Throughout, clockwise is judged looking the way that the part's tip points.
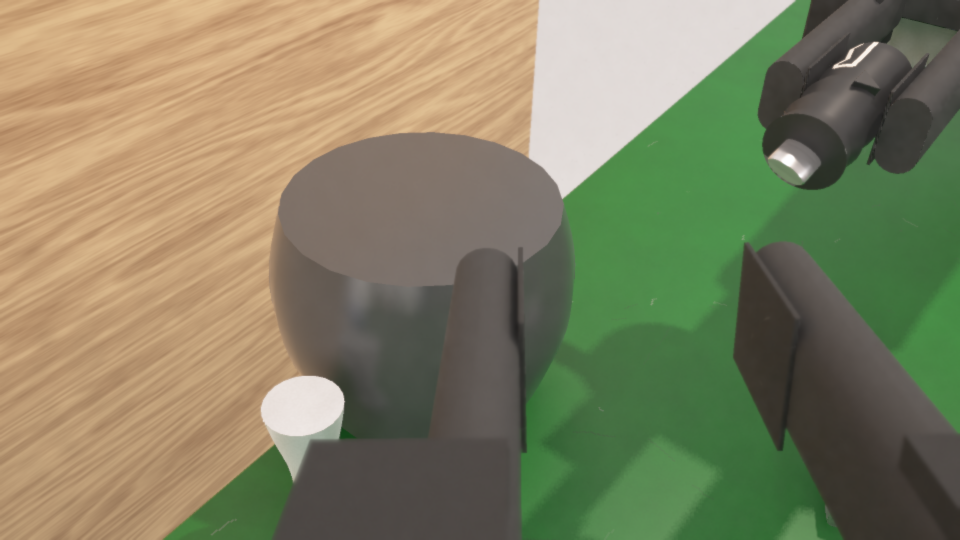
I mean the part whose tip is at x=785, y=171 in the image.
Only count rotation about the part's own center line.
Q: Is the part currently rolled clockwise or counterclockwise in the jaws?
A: counterclockwise
